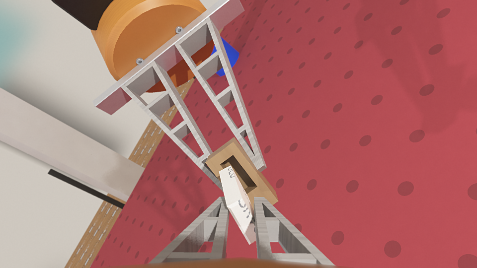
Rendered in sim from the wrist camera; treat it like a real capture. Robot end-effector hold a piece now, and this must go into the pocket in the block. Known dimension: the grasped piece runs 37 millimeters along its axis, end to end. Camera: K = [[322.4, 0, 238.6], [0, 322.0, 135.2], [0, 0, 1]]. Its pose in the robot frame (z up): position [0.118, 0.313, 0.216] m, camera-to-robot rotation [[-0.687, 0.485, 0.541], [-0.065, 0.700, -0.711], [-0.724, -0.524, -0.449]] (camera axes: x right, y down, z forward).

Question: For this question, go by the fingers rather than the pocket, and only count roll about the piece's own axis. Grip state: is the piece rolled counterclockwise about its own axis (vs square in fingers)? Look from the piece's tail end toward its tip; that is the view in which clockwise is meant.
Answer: yes
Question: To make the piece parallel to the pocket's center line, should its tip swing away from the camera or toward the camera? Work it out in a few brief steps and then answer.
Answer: Tip at [233, 183]
30 mm back along its center line: [243, 213]
If it were straight, that would be at [231, 206]
The difference has a component of 6.6 px away from the camera
At about 2.48 px/mm, that's 6.6 / 2.48 = 2.7 mm
Its tail end leans asin(2.7 / 30) = 5° that way, so its tip points toward the camera
Answer: away
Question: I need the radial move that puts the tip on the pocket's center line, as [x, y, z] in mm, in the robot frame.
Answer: [-2.6, -1.1, -0.7]
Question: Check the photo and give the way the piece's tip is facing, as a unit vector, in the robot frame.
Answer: [0.50, -0.84, -0.20]
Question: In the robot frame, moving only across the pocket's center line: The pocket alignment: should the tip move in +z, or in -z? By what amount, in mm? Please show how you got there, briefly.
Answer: Move right ≈ 2.2 mm, along [-0.65, -0.02, -0.76]
Move away from the camera ≈ -1.9 mm, along [0.61, 0.59, -0.53]
z: 2.2 × -0.76 + -1.9 × -0.53 = -0.7 mm
Answer: -z, 0.7 mm
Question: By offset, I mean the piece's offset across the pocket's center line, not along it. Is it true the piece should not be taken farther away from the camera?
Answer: Yes
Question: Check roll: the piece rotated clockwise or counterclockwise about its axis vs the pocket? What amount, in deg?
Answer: clockwise, 10°
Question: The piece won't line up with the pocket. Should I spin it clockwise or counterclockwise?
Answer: Spin it 10° counterclockwise.
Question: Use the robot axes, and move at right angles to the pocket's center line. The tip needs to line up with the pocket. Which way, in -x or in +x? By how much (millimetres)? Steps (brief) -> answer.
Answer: Move right ≈ 2.2 mm, along [-0.65, -0.02, -0.76]
Move away from the camera ≈ -1.9 mm, along [0.61, 0.59, -0.53]
x: 2.2 × -0.65 + -1.9 × 0.61 = -2.6 mm
Answer: -x, 2.6 mm
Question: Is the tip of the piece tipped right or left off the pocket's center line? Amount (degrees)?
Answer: left, 9°
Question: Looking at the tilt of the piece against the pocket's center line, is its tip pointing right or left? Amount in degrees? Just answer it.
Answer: left, 9°
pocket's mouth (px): [238, 175]
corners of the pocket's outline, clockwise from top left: [219, 164], [233, 154], [257, 186], [244, 196]
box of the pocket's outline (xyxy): [219, 154, 257, 196]
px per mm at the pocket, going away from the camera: 1.9
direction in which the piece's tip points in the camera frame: [-0.14, -0.24, 0.96]
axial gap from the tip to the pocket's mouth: 7.7 mm
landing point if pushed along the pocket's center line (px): [233, 178]
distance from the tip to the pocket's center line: 2.9 mm
